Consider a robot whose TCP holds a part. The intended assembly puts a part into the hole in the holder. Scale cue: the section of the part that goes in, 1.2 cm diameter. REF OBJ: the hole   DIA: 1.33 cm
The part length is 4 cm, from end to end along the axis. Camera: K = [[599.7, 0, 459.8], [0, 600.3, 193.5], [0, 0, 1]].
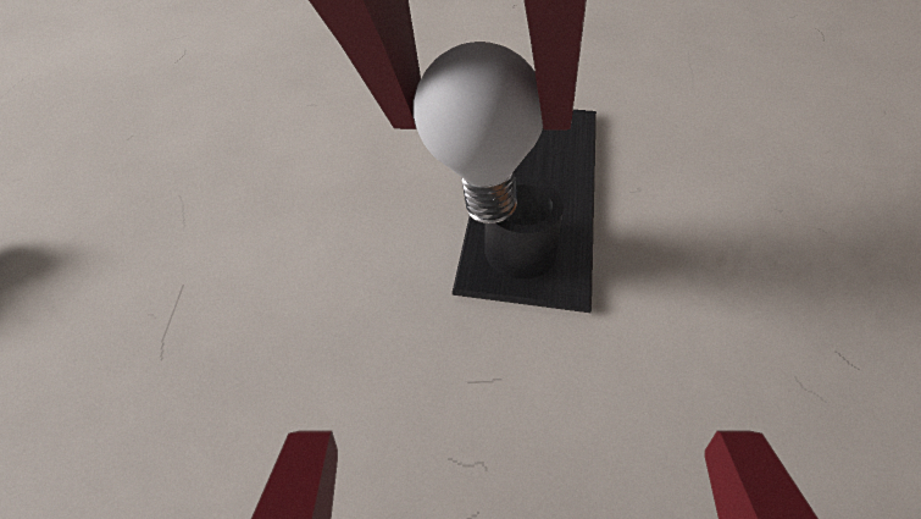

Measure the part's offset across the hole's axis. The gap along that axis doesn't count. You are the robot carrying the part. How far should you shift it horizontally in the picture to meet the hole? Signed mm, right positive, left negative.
+7 mm
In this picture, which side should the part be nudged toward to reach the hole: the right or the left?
It should be nudged toward the right.
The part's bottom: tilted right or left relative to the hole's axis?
Right
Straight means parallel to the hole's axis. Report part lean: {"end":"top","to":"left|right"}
{"end":"top","to":"left"}
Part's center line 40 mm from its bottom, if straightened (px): (494, 54)
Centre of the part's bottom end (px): (491, 206)
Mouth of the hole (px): (523, 204)
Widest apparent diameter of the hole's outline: 57 px
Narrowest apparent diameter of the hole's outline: 40 px
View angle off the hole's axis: 45°
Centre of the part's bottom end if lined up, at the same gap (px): (524, 199)
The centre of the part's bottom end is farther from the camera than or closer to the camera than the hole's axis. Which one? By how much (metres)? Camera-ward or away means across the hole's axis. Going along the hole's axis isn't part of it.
Closer, 0.003 m
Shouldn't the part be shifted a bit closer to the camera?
No
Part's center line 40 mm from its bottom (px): (472, 53)
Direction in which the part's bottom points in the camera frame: [0.13, 0.72, 0.68]
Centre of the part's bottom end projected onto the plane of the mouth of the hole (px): (491, 210)
